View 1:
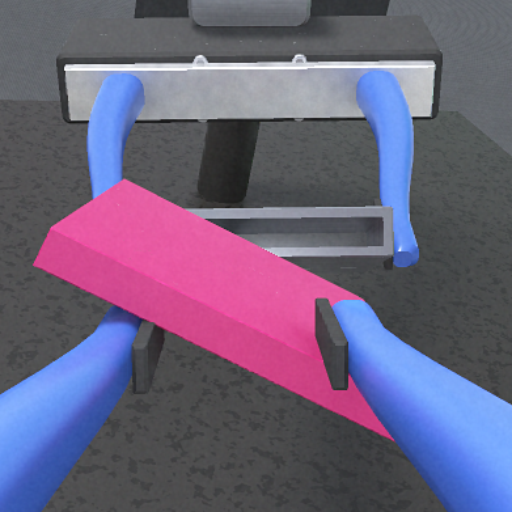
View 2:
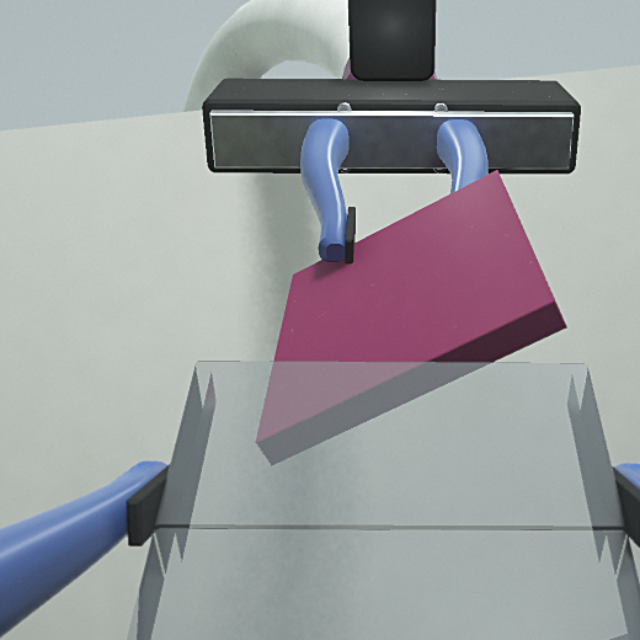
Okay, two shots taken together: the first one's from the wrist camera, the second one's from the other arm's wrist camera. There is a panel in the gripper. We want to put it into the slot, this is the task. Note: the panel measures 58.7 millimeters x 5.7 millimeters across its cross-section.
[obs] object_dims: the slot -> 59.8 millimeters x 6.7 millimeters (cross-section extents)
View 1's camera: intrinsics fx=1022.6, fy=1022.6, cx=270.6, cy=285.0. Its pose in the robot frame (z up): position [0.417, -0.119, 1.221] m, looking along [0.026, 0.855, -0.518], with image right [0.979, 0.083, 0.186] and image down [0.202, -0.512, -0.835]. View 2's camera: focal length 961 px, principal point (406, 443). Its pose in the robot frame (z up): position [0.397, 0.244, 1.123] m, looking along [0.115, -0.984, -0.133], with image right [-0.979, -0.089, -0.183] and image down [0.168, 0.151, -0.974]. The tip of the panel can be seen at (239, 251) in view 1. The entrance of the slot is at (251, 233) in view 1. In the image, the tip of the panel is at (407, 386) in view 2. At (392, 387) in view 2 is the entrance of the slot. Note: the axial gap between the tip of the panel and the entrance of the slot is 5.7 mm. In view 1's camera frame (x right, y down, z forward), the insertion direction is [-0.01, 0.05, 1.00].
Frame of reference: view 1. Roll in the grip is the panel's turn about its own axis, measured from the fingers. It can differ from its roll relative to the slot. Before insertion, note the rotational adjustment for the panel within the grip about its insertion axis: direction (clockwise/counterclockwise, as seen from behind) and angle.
Counterclockwise, 28°
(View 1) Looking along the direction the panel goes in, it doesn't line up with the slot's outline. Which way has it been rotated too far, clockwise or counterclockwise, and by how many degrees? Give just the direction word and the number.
clockwise 28
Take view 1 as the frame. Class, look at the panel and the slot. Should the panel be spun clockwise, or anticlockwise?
anticlockwise
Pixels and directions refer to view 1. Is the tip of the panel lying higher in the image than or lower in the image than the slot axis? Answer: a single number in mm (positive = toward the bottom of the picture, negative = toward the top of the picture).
+4.5
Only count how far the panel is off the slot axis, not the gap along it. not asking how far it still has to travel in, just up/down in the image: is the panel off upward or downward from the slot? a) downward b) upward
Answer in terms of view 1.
a
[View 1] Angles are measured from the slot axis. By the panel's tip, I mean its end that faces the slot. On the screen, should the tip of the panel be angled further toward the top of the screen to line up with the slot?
No
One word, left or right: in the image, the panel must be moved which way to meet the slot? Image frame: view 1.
right
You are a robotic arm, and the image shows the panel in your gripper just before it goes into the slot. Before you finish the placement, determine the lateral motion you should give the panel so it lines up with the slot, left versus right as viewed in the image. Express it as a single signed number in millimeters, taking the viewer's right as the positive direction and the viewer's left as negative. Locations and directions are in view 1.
+2.5 mm
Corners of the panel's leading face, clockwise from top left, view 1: (124, 178), (363, 298), (351, 321), (112, 202)
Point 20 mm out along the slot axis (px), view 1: (250, 223)
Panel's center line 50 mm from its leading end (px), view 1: (240, 292)
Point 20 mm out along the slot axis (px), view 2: (392, 318)
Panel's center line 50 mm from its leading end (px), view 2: (401, 286)
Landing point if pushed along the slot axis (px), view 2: (407, 408)
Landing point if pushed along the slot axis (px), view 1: (240, 253)
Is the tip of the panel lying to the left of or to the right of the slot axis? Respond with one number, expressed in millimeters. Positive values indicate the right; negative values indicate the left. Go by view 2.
+2.6
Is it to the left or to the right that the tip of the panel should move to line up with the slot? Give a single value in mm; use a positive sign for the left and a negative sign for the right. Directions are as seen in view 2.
+2.6
